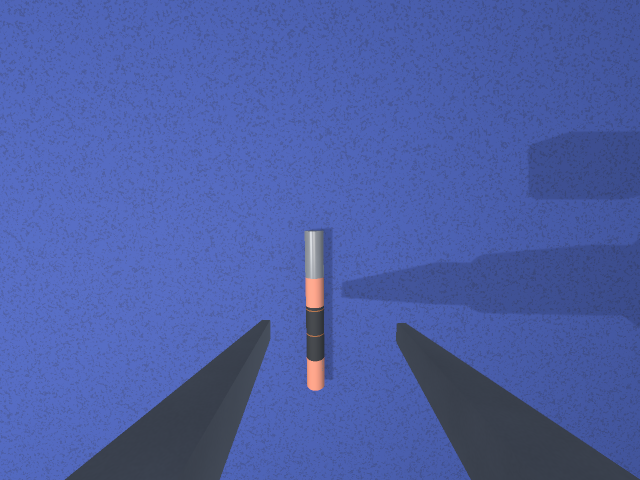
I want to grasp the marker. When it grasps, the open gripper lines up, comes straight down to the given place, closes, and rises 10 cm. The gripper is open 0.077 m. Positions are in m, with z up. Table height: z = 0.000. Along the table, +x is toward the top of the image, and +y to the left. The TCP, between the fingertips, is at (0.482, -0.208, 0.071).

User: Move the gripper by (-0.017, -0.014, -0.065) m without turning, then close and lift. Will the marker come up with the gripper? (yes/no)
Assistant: yes

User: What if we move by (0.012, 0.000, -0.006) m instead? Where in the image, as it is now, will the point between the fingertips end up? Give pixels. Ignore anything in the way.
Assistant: (333, 308)

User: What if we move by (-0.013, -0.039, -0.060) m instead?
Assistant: (374, 311)
